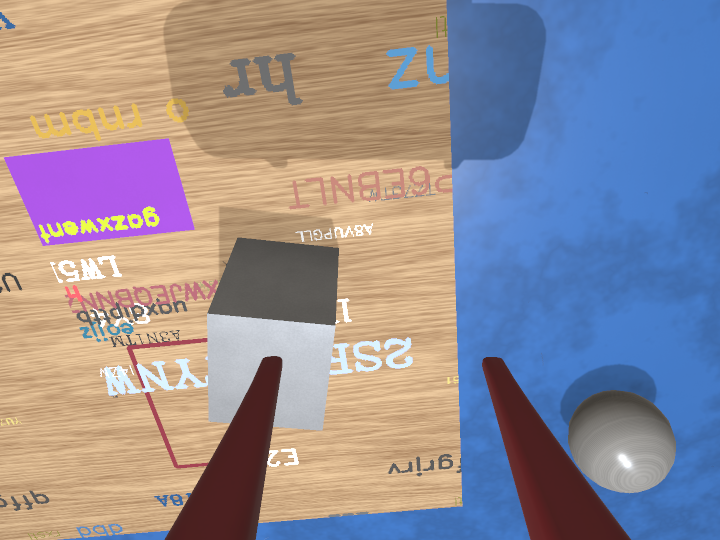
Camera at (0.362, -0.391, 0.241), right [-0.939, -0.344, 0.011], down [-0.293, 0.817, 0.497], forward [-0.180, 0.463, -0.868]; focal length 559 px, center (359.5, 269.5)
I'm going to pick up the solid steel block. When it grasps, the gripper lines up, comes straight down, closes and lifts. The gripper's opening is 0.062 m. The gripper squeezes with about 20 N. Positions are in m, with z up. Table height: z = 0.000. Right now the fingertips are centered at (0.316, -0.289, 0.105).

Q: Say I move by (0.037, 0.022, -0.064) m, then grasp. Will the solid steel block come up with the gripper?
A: No
